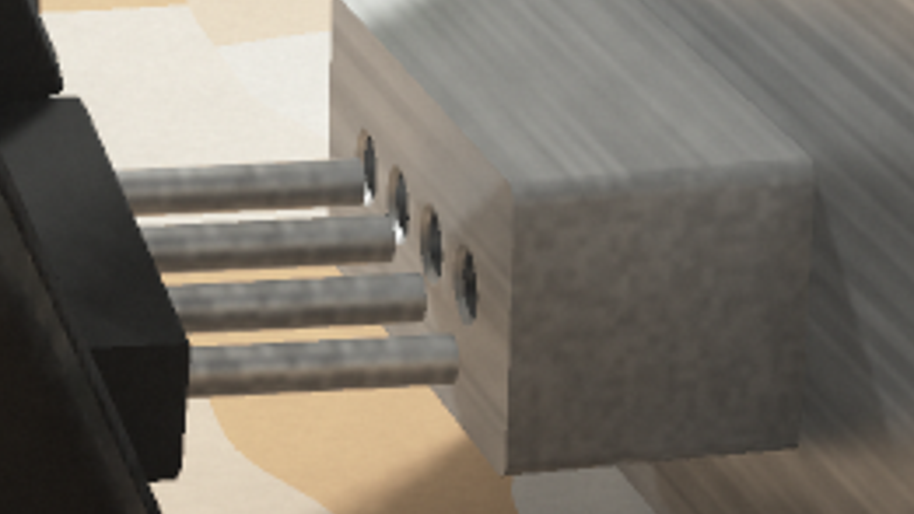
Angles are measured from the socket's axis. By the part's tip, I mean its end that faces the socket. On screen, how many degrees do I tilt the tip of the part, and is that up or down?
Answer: 2.1°, up
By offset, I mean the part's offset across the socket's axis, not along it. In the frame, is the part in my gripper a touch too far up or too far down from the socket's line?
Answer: down
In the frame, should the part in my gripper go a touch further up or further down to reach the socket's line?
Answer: up
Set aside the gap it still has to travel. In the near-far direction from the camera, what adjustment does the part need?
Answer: Move it farther from the camera.
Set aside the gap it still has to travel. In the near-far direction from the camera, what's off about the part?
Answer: It's too near the camera.
